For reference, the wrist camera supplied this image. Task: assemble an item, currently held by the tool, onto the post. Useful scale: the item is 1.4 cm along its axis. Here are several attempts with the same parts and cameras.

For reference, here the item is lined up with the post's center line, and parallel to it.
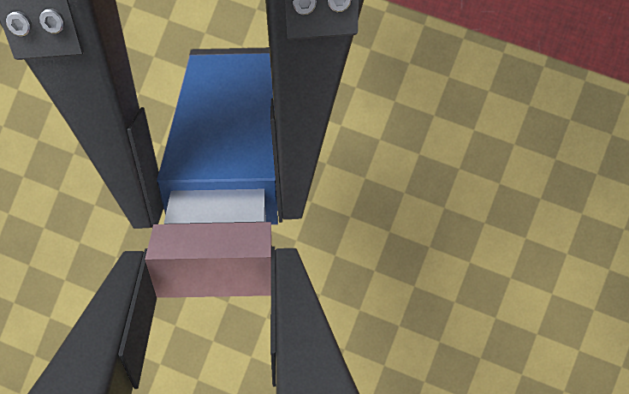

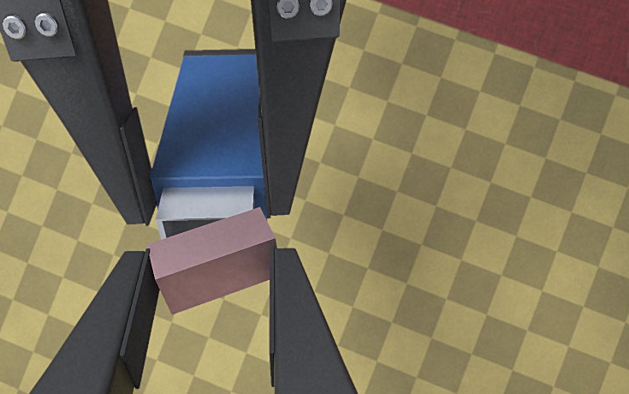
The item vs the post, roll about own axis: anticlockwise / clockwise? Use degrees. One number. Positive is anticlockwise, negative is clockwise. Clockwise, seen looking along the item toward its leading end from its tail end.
5
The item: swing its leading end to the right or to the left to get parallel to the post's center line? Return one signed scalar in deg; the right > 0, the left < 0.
19
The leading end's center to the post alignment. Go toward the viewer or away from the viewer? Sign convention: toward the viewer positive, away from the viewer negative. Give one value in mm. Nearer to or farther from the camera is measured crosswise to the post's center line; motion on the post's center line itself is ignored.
-3
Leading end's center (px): (210, 243)
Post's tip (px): (206, 232)
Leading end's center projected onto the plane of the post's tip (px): (212, 226)
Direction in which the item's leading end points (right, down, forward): [-0.34, -0.66, 0.67]

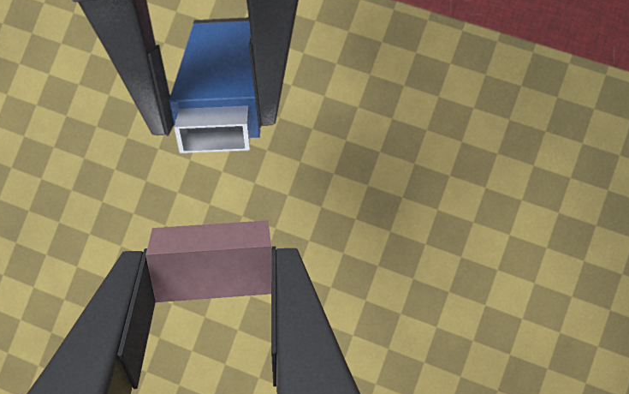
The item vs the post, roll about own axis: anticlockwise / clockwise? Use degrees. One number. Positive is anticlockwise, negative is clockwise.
-1
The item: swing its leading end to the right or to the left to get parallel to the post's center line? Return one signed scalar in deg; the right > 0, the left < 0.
2
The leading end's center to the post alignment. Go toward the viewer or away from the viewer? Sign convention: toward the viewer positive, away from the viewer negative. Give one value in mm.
-8
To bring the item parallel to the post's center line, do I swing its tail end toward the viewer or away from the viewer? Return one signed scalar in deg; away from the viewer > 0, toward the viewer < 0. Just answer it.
11
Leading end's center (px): (213, 247)
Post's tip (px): (212, 138)
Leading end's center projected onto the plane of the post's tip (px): (228, 125)
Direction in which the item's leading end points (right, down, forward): [-0.08, -0.53, 0.84]

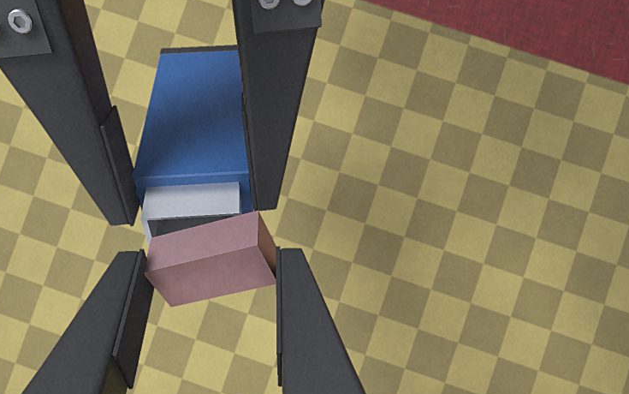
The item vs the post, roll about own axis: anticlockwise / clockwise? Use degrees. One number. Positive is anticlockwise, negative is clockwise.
18
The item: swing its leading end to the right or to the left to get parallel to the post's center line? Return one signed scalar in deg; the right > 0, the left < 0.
-3
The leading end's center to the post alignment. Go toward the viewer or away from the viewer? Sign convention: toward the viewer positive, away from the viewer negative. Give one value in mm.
-2
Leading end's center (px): (215, 242)
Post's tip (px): (192, 230)
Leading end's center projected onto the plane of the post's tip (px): (215, 228)
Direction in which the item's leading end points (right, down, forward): [-0.01, -0.70, 0.72]

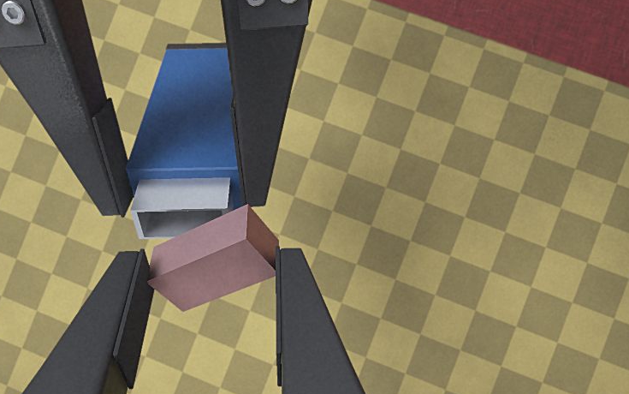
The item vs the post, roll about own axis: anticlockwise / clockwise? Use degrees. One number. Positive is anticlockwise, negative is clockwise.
29
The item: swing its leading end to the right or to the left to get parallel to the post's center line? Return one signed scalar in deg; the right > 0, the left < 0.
0
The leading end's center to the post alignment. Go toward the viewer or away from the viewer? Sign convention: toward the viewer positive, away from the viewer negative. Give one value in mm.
-3
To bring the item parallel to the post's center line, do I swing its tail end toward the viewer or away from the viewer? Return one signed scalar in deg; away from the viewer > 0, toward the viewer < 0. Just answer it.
0
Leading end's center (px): (216, 242)
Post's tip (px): (181, 224)
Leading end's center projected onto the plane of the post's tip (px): (218, 222)
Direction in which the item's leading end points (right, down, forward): [-0.01, -0.70, 0.72]

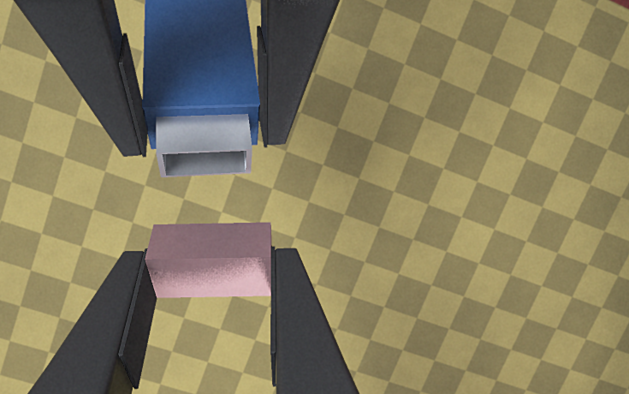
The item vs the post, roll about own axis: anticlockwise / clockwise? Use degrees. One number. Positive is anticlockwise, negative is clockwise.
5
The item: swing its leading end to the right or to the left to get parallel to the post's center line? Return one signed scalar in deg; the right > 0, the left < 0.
-7
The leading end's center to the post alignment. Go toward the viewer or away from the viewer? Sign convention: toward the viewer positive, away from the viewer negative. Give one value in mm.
4
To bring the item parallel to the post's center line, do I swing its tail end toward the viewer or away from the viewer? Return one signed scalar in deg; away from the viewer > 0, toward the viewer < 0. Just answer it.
15
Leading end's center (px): (215, 242)
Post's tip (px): (205, 163)
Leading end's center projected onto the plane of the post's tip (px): (210, 170)
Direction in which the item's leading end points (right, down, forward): [-0.01, -0.70, 0.72]

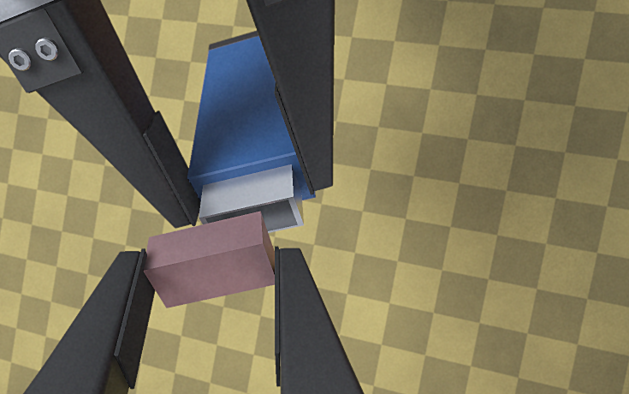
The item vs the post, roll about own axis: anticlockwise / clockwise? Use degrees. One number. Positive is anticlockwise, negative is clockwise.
-3
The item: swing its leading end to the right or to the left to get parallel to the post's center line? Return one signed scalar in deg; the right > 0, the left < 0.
3
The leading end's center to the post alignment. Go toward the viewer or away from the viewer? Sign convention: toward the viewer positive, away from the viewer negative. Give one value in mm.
5
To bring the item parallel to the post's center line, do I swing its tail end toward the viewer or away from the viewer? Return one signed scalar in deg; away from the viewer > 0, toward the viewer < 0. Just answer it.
5
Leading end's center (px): (213, 243)
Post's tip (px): (251, 221)
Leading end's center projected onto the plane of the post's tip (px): (214, 229)
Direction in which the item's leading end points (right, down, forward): [-0.07, -0.66, 0.75]

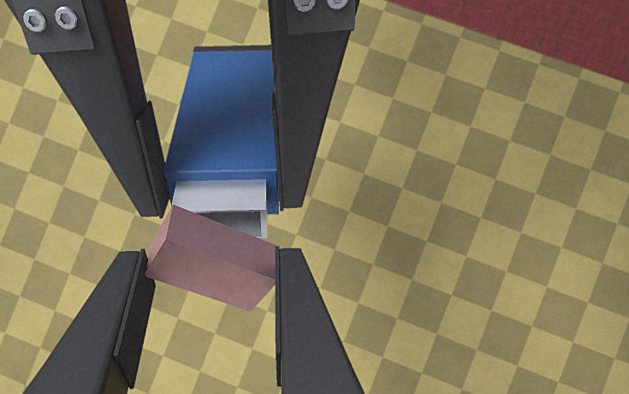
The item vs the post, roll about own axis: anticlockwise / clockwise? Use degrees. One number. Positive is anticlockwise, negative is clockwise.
-31
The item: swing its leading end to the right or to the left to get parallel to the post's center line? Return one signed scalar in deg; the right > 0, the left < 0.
0
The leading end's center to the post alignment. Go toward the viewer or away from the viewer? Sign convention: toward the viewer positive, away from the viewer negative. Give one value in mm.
-2
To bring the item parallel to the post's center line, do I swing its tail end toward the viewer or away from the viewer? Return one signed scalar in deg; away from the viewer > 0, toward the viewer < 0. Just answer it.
0
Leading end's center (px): (215, 242)
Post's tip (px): (219, 225)
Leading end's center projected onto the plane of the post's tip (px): (218, 220)
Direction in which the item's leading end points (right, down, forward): [-0.01, -0.70, 0.72]
